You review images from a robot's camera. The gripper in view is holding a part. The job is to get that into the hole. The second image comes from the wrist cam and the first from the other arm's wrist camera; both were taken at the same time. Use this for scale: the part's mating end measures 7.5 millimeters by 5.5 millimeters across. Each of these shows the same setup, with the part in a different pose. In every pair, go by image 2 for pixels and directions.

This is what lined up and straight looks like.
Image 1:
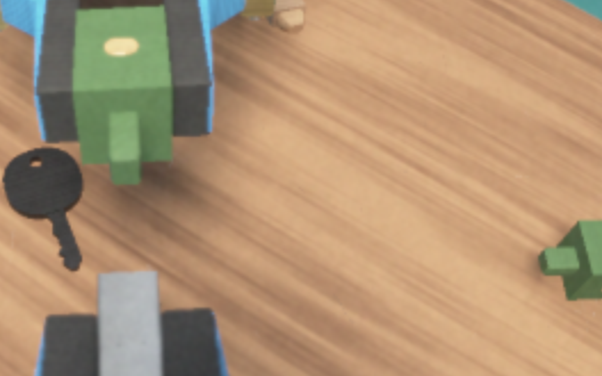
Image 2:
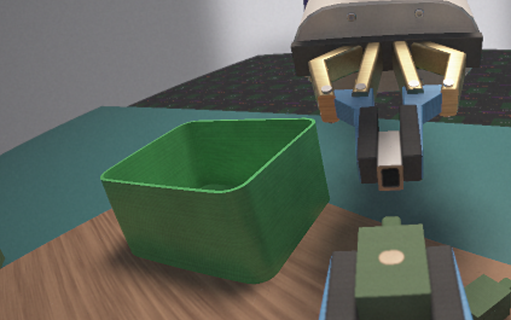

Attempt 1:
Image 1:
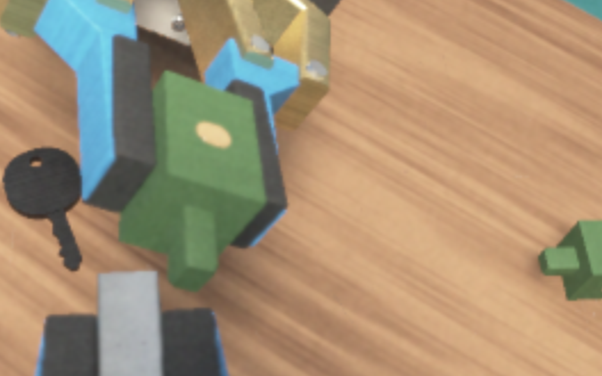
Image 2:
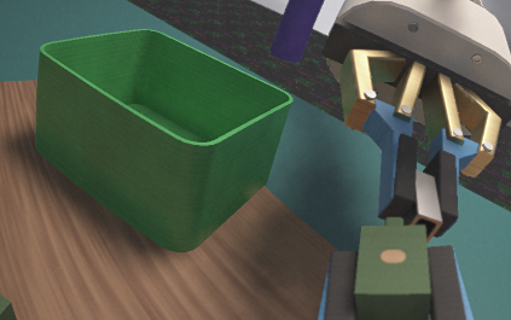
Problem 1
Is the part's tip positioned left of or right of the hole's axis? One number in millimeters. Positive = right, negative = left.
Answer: -8.5

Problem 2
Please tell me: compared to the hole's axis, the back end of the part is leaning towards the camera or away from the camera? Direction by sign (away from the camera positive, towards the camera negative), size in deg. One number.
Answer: -1

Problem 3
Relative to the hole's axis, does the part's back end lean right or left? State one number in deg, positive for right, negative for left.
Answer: -2

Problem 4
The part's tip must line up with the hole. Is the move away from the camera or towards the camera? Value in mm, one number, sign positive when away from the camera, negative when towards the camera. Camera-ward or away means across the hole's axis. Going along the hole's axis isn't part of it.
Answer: 4.6

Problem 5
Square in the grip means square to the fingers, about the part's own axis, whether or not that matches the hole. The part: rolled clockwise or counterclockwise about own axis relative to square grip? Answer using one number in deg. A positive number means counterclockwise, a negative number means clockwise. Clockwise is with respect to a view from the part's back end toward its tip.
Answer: -2

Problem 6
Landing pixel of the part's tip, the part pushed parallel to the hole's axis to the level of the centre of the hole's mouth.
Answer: (394, 220)

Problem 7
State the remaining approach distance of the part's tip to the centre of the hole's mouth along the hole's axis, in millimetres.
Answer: 1.9 mm
